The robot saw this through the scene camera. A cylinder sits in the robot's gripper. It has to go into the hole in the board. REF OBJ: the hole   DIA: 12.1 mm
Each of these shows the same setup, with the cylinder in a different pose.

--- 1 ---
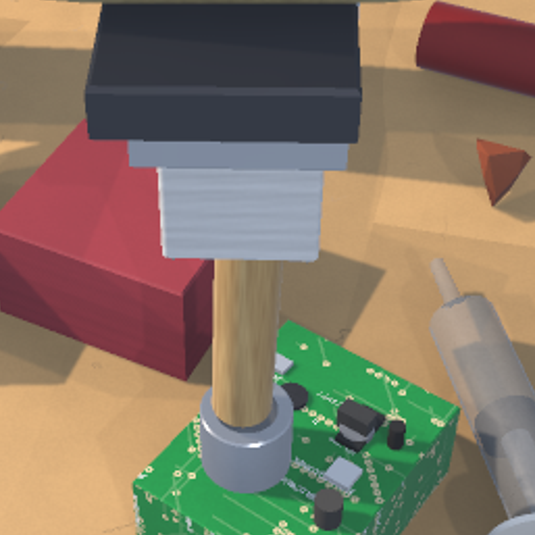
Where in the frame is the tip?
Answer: [241, 402]
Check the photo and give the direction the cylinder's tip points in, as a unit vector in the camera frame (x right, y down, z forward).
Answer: [0.04, 0.66, 0.75]

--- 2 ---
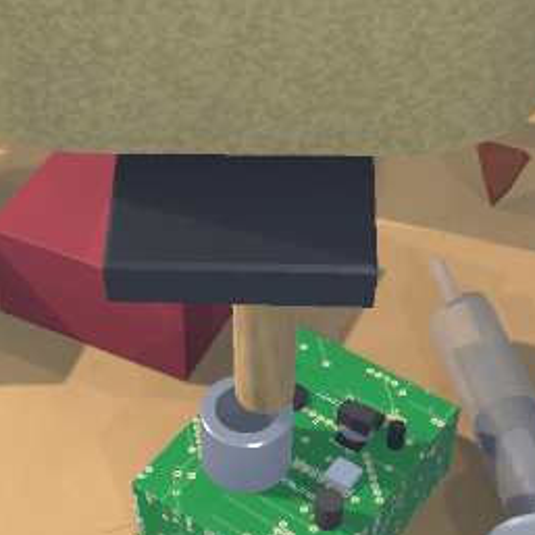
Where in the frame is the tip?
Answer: [264, 388]
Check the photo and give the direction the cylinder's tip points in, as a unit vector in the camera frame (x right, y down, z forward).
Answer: [0.08, 0.59, 0.81]

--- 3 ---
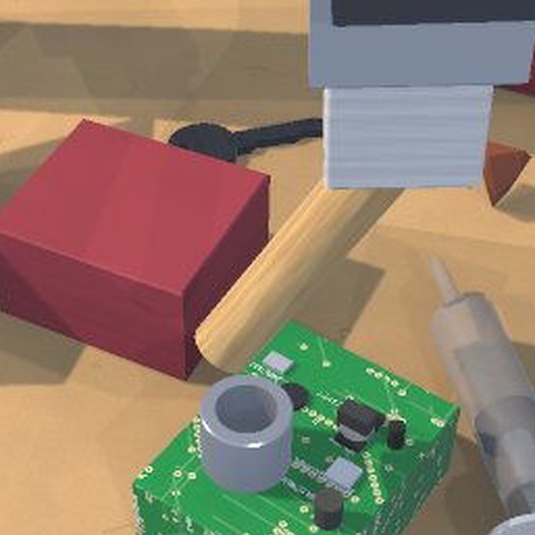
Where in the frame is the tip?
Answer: [221, 348]
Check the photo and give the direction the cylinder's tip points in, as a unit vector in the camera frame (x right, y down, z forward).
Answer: [-0.49, 0.65, 0.58]

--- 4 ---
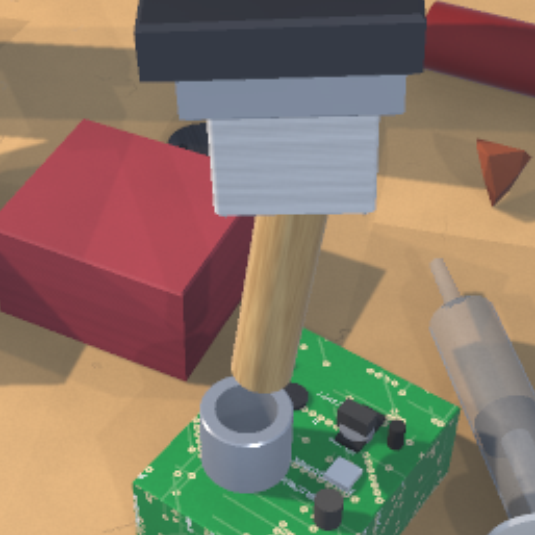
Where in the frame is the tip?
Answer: [261, 368]
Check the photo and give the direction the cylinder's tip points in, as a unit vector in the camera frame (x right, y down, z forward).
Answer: [-0.04, 0.65, 0.76]

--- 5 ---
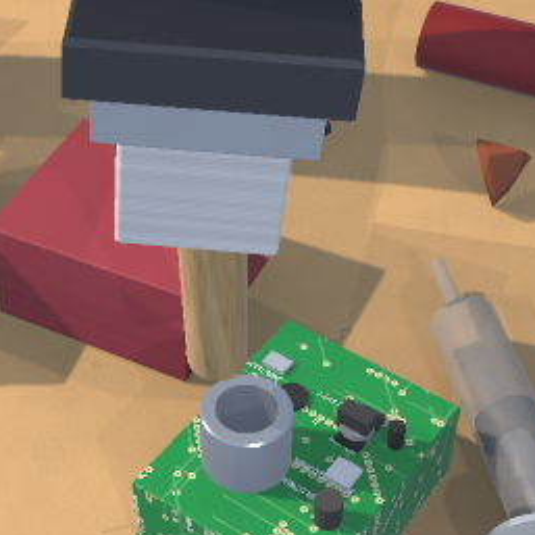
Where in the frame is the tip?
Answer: [217, 354]
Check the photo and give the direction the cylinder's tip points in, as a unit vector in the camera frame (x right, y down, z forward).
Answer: [0.08, 0.53, 0.84]

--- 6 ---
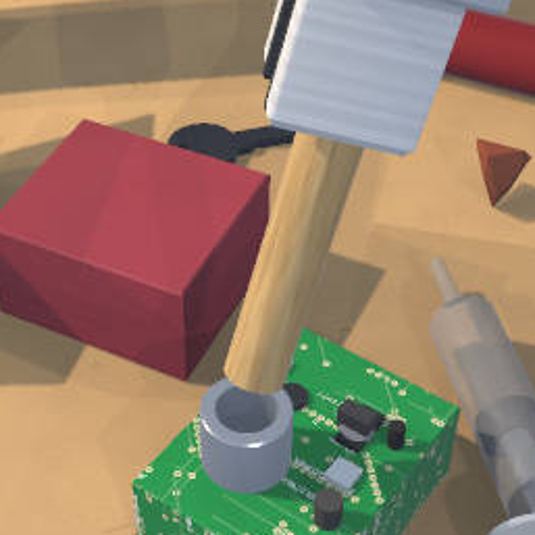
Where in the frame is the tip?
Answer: [253, 375]
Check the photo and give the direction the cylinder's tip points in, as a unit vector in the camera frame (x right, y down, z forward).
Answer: [-0.21, 0.83, 0.51]

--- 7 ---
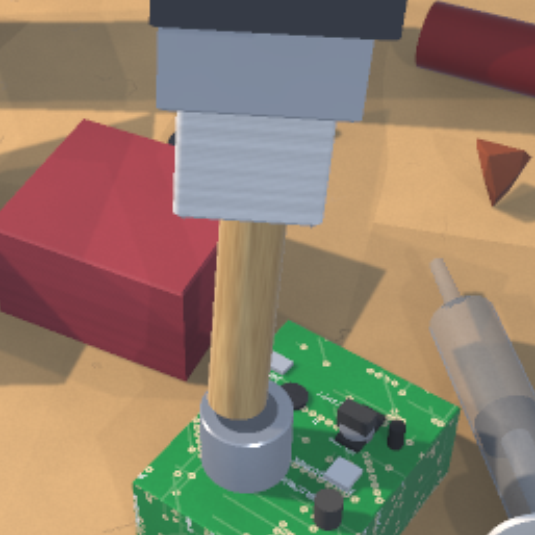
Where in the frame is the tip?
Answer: [237, 398]
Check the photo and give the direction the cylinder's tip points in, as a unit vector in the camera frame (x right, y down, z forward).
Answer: [-0.01, 0.74, 0.67]
